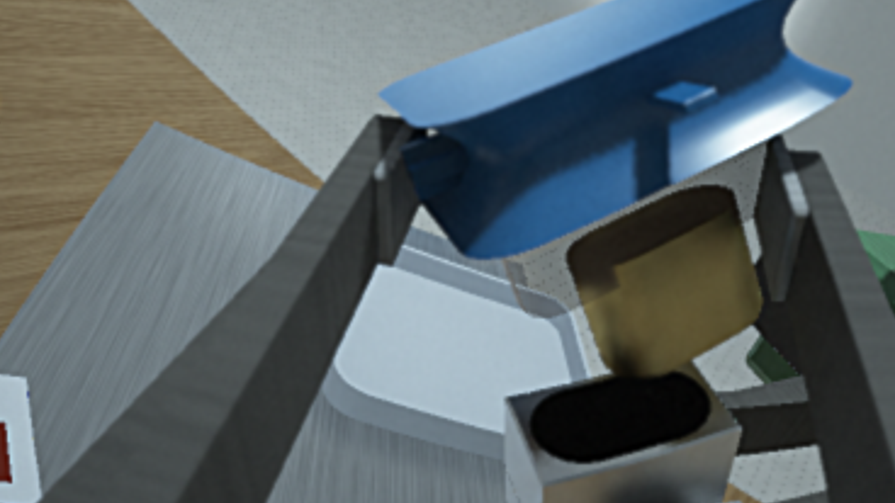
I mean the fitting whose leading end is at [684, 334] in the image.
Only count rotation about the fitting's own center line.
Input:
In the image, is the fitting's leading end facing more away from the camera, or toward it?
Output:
Away

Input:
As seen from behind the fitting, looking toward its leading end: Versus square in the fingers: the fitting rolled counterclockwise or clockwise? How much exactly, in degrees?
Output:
Counterclockwise, 26°
